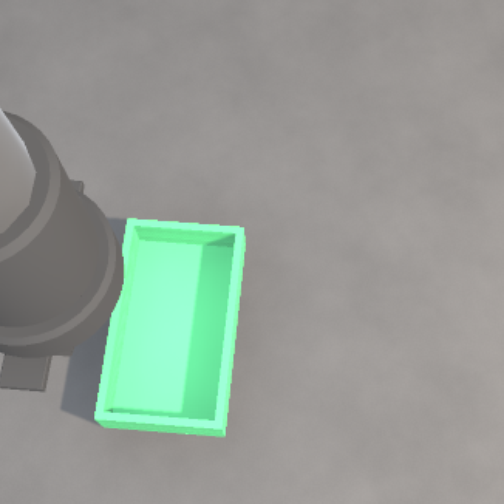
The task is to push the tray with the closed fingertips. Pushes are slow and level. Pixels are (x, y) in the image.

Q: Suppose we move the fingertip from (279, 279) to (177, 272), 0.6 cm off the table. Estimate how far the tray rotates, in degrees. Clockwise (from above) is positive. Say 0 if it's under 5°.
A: -32
